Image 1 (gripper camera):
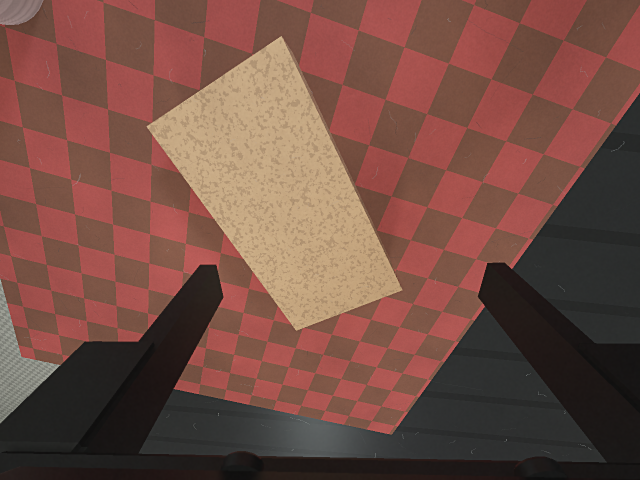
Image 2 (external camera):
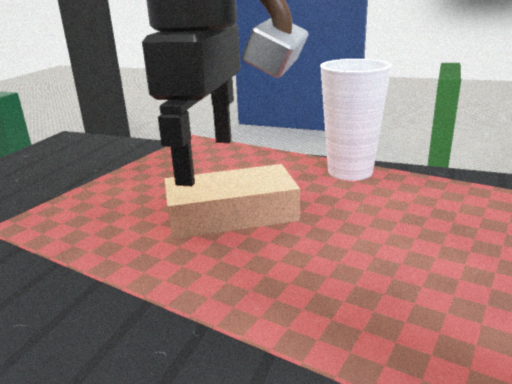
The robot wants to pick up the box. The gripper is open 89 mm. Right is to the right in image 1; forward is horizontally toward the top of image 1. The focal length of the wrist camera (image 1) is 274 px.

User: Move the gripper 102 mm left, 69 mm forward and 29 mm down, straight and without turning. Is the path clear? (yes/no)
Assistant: no

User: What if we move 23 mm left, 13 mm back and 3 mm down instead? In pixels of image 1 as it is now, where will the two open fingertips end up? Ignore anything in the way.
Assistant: (168, 303) and (404, 303)

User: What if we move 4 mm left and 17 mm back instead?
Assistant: (217, 317) and (457, 317)

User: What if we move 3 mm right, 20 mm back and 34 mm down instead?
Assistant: (257, 274) and (440, 273)

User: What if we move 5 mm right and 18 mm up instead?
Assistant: (216, 314) and (529, 314)
